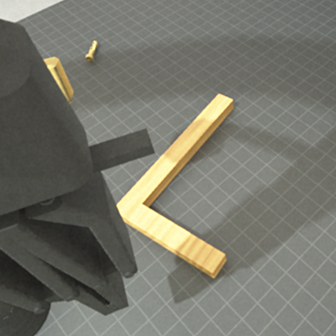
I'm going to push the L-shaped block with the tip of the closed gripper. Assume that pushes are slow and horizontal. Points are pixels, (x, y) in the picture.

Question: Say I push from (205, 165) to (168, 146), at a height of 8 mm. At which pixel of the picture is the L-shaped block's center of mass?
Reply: (178, 180)

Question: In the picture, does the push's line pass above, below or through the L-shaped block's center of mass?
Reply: Above it

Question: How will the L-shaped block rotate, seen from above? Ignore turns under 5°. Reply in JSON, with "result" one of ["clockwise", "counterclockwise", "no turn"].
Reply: {"result": "counterclockwise"}
